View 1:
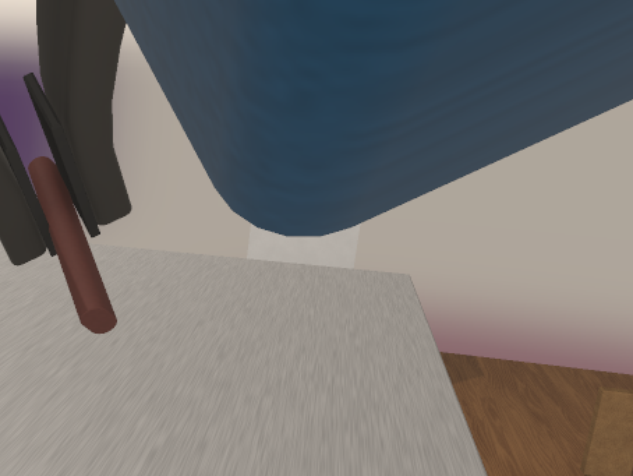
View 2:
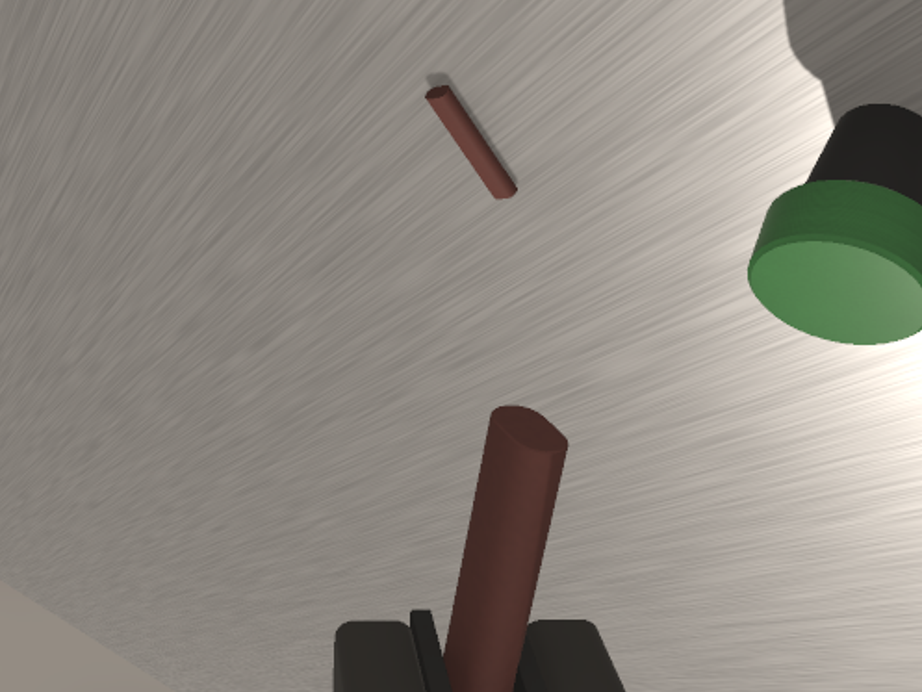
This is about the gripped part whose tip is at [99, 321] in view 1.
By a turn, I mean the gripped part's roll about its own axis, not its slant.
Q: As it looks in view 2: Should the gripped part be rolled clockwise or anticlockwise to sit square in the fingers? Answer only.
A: Clockwise
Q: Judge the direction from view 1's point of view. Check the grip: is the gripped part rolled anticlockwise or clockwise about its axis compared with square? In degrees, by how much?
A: Anticlockwise, 20°
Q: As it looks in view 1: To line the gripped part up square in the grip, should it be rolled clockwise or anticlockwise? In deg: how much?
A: Clockwise, 20°
